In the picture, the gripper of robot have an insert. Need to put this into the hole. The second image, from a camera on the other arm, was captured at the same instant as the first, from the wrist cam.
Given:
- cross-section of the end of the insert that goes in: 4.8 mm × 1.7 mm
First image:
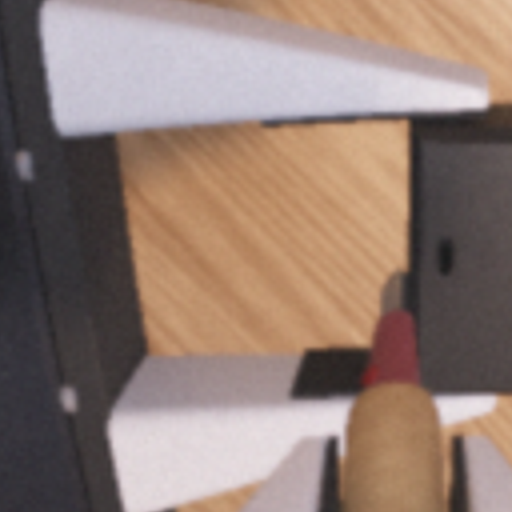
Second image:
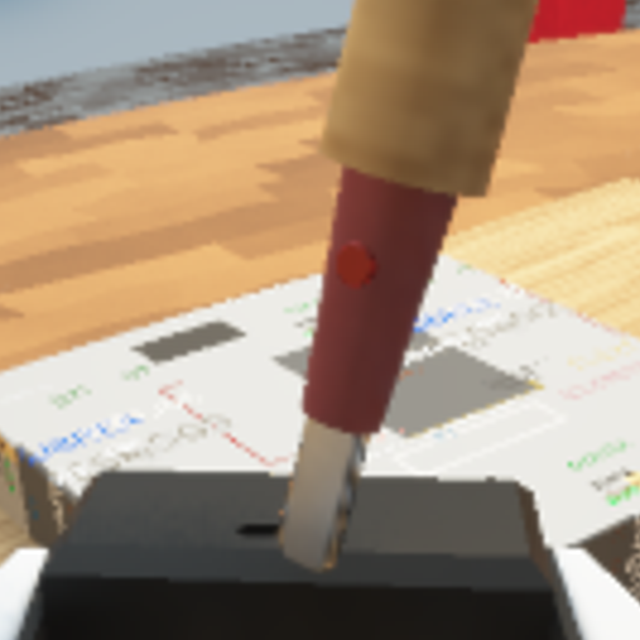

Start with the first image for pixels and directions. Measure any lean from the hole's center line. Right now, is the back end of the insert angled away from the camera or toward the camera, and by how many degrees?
Away from the camera, 13 degrees
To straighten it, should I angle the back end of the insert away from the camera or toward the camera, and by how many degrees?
Toward the camera, 13 degrees
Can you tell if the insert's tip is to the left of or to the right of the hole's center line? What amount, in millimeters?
6.6 mm left
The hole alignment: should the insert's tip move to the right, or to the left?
right
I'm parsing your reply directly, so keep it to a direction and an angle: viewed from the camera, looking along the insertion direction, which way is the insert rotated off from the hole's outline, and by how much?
clockwise 31°
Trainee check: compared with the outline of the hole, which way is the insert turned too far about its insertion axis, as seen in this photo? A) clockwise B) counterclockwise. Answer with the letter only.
A
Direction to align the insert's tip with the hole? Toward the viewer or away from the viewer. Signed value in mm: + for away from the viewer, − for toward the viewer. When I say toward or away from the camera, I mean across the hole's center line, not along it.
-2.6
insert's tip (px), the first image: [393, 279]
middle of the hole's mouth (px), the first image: [445, 256]
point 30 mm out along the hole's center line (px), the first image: [454, 358]
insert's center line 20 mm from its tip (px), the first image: [393, 379]
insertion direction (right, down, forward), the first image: [0.00, -0.48, 0.88]
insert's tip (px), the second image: [304, 560]
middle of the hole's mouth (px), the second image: [271, 531]
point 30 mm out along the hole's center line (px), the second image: [268, 112]
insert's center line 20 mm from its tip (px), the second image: [375, 279]
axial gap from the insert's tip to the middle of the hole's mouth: 0.9 mm
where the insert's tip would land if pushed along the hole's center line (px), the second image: [304, 571]
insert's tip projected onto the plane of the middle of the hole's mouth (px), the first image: [393, 277]
